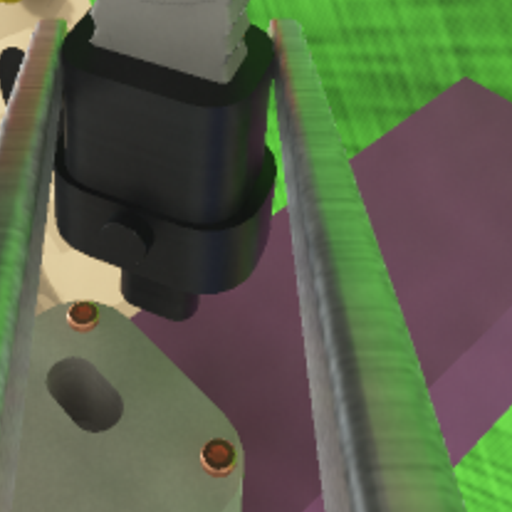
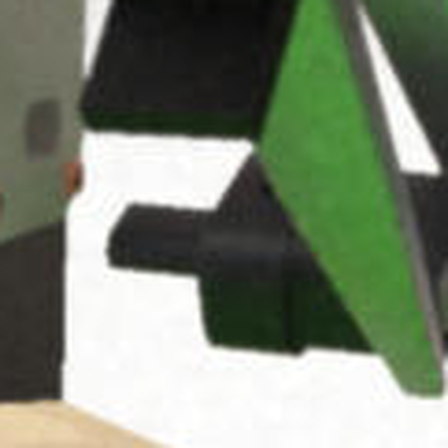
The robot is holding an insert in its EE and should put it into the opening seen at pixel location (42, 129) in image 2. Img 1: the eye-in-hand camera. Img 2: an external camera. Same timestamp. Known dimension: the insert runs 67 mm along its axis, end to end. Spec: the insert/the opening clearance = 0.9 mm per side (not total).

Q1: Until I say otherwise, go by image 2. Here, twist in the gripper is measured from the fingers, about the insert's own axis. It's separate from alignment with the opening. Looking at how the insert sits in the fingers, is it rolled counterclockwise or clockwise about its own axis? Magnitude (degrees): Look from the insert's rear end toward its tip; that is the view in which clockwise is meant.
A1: Clockwise, 24°
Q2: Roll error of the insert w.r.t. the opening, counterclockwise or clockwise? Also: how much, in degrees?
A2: Counterclockwise, 25°
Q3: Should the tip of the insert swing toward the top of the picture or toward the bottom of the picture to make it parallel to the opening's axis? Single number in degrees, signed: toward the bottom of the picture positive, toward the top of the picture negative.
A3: 2
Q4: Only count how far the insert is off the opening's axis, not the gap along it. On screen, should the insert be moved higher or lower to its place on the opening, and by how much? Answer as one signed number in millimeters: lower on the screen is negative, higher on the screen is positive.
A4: +14 mm
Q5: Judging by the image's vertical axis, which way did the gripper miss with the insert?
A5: Down
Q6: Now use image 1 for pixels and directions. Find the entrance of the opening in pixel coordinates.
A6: (84, 393)
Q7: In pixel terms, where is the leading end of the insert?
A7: (159, 298)
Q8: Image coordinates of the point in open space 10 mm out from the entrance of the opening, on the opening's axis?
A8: (81, 351)
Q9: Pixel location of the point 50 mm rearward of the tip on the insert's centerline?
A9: (169, 30)
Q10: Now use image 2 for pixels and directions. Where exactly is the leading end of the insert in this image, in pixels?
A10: (119, 235)
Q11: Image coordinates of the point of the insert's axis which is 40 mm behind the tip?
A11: (405, 264)
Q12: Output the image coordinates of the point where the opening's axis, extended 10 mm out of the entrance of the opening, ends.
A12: (111, 133)
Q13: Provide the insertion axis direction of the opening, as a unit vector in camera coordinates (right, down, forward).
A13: [-0.90, -0.08, 0.44]
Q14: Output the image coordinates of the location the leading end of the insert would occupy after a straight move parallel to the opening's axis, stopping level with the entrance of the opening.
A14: (36, 229)
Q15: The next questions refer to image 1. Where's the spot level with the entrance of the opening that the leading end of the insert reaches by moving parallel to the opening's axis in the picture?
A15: (159, 348)
